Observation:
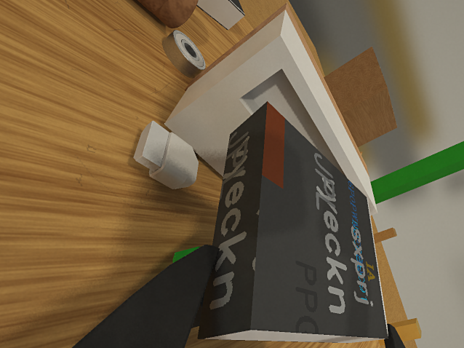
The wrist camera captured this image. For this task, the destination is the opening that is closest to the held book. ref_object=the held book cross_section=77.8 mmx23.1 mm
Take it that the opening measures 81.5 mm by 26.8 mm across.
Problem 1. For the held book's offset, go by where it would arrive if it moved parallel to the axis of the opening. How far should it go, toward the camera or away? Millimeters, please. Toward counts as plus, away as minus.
-7.1 mm
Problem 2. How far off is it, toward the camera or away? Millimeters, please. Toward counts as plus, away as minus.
+7.1 mm
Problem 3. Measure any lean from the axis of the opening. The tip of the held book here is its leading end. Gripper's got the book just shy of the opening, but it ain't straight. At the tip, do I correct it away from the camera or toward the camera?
Away
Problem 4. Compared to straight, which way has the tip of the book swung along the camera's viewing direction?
Toward the camera
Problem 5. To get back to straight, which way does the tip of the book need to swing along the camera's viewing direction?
Away from the camera
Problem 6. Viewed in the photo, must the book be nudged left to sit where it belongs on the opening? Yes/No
Yes
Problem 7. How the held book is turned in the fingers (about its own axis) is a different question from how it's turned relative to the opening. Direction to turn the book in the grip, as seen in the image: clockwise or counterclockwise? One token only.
counterclockwise
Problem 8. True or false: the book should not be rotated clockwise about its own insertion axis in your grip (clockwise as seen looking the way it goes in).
True
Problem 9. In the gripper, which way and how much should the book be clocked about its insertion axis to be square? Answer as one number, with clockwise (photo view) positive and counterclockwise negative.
-13°
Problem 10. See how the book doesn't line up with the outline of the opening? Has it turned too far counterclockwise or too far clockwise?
counterclockwise
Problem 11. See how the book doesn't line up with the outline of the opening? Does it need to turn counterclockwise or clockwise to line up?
clockwise
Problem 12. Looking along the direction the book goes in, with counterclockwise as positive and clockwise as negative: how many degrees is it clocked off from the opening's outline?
9°
